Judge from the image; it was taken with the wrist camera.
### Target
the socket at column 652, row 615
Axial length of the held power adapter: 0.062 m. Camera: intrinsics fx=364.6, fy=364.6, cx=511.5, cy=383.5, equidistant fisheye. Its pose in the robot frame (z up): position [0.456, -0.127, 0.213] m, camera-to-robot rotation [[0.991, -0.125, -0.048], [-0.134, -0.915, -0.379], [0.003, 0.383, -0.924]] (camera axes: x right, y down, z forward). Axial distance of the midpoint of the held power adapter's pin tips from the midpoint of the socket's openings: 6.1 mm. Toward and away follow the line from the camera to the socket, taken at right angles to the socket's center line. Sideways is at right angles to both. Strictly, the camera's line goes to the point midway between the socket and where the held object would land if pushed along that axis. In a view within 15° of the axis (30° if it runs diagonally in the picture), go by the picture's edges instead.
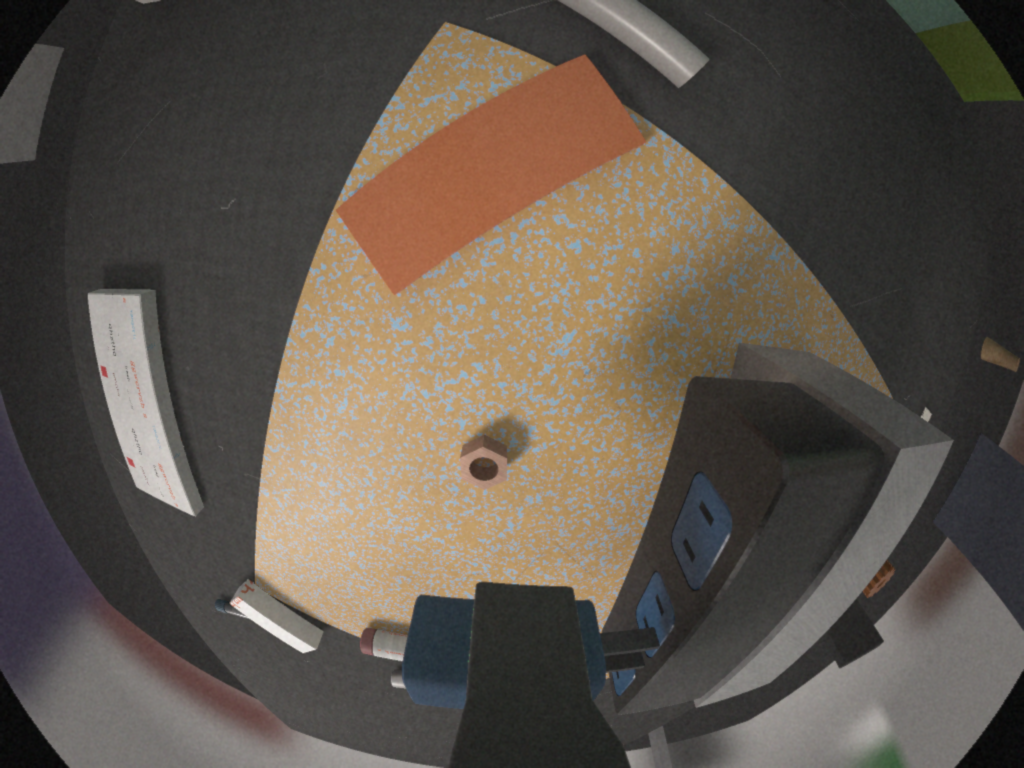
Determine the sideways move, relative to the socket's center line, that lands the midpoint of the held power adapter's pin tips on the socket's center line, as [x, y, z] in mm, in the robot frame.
[-0.8, -4.4, -13.4]

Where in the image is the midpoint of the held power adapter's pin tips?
(649, 648)

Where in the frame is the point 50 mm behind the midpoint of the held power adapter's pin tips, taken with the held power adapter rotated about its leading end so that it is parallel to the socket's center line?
(461, 655)

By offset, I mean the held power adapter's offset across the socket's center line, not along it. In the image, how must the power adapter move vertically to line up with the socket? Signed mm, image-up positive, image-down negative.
+9.9 mm

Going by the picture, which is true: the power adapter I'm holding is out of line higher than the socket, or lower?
lower

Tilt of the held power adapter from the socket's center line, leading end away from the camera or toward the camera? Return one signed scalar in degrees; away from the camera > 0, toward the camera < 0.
0

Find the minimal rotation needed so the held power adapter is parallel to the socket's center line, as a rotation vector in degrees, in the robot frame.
[0, 0, 0]

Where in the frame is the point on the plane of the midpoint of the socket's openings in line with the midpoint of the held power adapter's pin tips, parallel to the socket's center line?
(669, 644)

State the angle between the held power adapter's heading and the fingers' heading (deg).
90°

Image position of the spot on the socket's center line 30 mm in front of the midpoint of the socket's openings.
(556, 623)

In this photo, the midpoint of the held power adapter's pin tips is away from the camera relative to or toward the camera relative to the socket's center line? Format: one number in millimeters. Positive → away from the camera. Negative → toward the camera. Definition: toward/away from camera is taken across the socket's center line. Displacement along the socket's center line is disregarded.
-10.1

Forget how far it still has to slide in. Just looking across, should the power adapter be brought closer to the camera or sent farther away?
farther away

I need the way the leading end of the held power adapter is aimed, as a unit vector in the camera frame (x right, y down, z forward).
[1.00, 0.05, 0.02]

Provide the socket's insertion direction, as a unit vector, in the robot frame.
[0.98, -0.19, 0.00]

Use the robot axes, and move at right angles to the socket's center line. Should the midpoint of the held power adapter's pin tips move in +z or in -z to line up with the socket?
-z
